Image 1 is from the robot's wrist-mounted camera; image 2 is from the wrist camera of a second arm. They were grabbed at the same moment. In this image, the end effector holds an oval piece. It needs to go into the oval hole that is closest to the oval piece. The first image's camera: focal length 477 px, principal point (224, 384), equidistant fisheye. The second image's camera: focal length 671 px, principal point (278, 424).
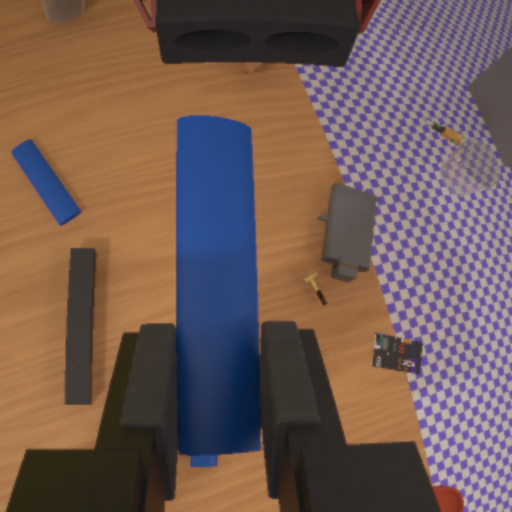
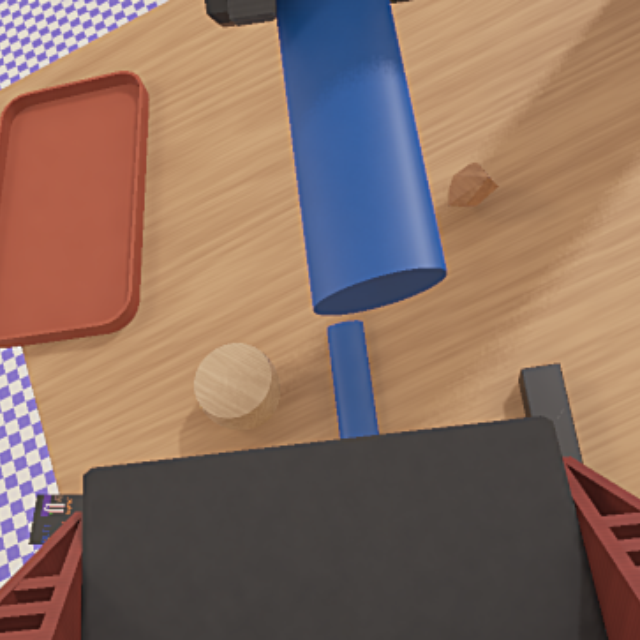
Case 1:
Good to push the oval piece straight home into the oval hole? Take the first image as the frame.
No. Twist the oval piece 19 deg counterclockwise, as seen from its rear end. Shift the oval piece 5 mm towards the camera. Then slide it straight in.
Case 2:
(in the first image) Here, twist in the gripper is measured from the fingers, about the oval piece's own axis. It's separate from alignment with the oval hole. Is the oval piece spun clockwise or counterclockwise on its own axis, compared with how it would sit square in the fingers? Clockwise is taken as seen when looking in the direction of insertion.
clockwise
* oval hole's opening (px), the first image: (212, 40)
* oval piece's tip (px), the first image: (215, 125)
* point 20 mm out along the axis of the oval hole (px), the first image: (213, 91)
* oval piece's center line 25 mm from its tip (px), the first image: (216, 204)
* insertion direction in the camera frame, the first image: [-0.02, -1.00, 0.01]
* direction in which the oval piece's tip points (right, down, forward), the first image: [-0.02, -1.00, 0.01]
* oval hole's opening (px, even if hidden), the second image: (412, 452)
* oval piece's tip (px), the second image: (378, 292)
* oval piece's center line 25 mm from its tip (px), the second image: (357, 166)
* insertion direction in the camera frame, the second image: [0.09, 0.93, -0.35]
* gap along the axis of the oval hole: 28 mm
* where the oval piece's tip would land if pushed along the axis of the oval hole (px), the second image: (406, 464)
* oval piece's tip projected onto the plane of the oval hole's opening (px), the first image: (213, 51)
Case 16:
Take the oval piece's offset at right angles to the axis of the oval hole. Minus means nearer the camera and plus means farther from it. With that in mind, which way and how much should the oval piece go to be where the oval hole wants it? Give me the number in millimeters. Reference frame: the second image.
-5 mm
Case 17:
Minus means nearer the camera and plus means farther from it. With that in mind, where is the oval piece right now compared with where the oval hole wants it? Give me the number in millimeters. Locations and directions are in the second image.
+5 mm
